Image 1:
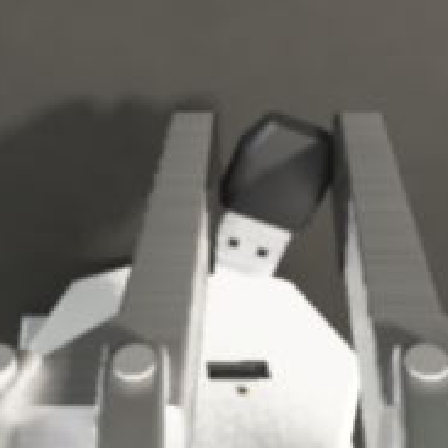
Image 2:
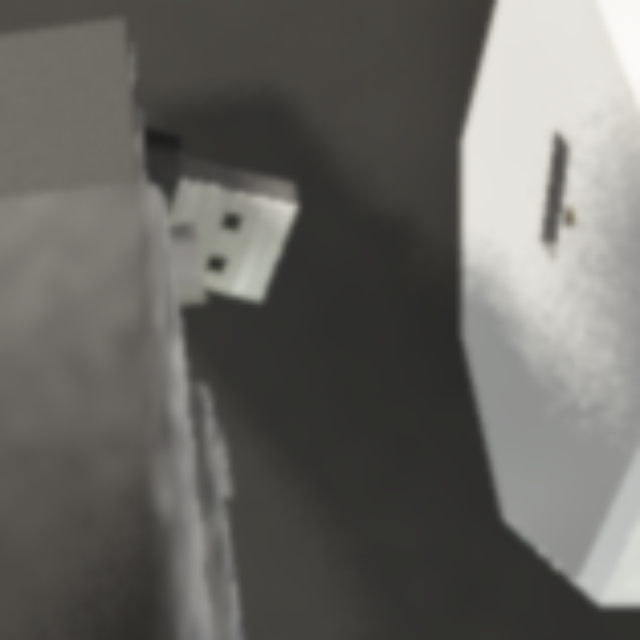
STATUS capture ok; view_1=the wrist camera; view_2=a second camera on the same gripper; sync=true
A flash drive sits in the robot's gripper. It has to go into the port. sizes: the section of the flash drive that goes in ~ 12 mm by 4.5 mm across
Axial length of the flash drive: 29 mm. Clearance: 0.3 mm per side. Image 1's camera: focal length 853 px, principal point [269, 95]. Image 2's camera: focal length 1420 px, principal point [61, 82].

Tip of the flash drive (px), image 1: [236, 265]
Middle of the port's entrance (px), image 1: [238, 370]
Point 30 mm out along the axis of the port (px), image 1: [261, 247]
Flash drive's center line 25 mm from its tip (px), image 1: [290, 149]
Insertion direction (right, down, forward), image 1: [-0.16, 0.88, 0.45]
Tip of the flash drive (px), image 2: [278, 243]
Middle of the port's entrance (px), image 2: [554, 195]
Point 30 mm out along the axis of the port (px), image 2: [255, 189]
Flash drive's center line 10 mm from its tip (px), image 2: [182, 219]
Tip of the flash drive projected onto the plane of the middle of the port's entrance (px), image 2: [556, 249]
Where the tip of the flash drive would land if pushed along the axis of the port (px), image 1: [216, 380]

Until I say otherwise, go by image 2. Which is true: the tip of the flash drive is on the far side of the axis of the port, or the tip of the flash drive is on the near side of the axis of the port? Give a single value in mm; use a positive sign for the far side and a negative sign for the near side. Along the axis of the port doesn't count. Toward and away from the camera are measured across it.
0

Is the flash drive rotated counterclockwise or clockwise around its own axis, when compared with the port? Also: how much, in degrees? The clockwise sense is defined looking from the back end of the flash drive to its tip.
Clockwise, 10°

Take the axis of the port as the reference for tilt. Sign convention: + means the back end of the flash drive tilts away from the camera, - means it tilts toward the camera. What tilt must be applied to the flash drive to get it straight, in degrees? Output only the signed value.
+5

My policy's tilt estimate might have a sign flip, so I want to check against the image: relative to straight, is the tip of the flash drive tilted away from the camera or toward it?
The tip is tilted away from the camera.

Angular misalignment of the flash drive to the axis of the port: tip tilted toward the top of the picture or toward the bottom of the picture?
Down

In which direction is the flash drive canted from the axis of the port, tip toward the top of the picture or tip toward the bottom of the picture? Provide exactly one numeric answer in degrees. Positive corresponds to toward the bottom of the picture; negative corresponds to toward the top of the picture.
13

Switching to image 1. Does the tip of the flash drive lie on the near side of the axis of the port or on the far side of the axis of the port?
Near side

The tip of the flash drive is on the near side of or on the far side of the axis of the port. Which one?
Near side
